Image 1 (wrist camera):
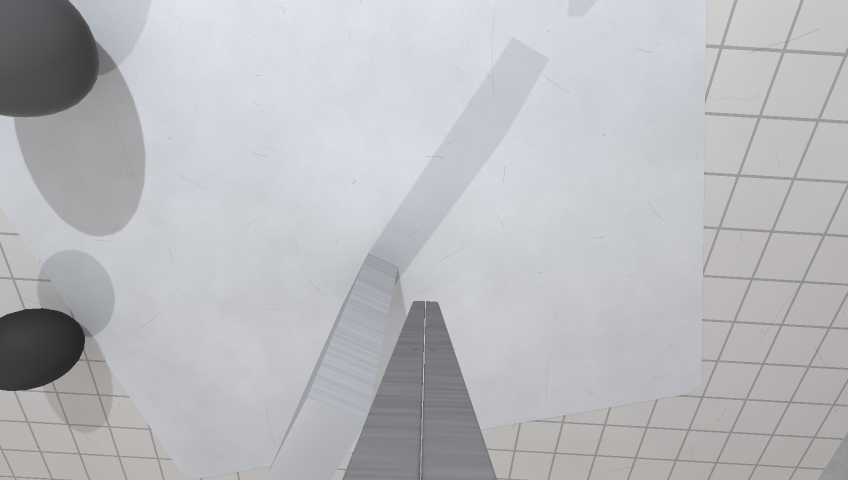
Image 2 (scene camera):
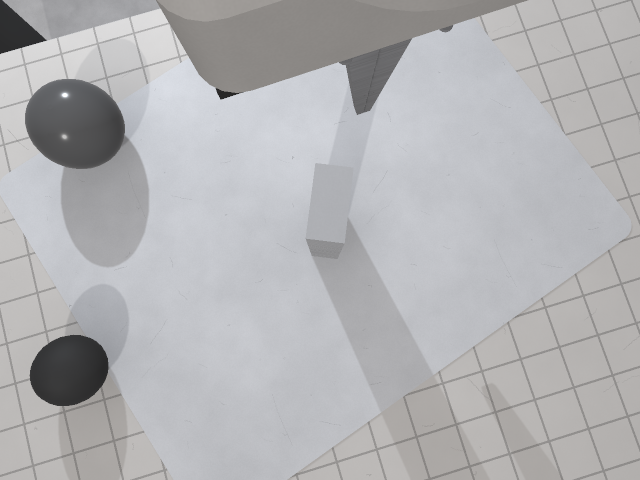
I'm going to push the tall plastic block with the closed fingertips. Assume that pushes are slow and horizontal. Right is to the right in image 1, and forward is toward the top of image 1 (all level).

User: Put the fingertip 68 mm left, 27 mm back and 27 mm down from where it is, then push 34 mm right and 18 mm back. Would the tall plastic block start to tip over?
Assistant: Yes
